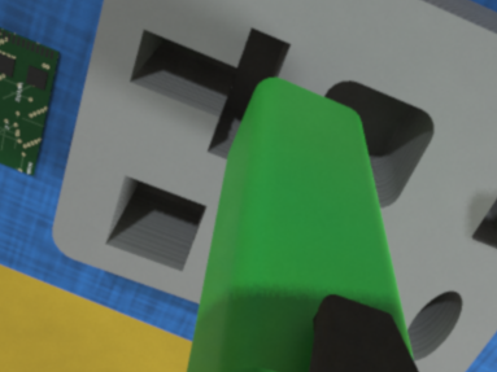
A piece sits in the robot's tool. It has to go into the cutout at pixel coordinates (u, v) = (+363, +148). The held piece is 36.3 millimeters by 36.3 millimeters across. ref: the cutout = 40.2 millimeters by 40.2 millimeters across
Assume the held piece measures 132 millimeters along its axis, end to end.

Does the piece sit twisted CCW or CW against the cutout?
It sits twisted 2° CW.

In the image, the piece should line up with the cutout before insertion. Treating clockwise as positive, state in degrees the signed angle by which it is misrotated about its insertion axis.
+2°

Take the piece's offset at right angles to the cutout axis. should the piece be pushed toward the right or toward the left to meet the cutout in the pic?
toward the right

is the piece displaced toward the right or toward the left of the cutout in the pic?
toward the left

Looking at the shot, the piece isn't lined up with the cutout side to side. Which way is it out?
Left

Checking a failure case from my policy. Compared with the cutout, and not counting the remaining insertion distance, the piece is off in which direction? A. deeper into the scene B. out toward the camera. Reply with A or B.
B

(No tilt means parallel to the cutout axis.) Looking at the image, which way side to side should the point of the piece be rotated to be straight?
Right

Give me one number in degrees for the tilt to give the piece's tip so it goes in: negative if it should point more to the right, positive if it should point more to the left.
-3°

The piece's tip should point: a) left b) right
b
